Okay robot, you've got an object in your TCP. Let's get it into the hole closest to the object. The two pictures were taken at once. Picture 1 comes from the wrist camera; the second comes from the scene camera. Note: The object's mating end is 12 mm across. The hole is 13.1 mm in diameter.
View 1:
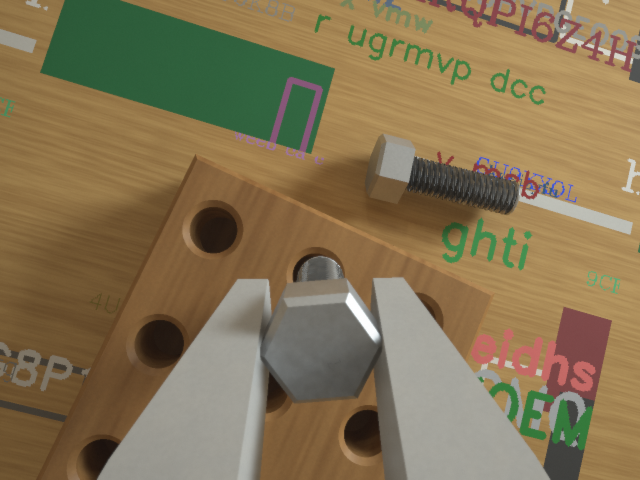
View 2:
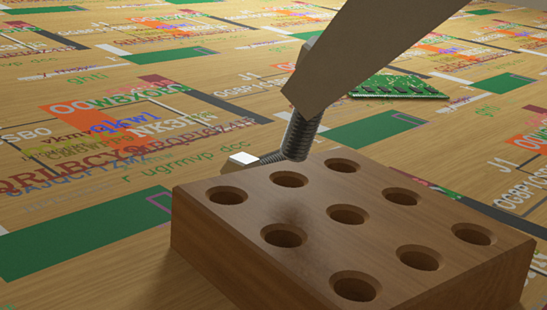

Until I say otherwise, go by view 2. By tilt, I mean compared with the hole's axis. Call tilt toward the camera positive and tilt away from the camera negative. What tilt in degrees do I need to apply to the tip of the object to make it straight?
+11.6°
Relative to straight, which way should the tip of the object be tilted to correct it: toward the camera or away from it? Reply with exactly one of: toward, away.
toward
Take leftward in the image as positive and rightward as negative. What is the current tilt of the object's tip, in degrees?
11.0°
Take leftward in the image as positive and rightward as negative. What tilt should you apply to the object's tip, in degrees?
-11.0°
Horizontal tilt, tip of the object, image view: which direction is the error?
Left
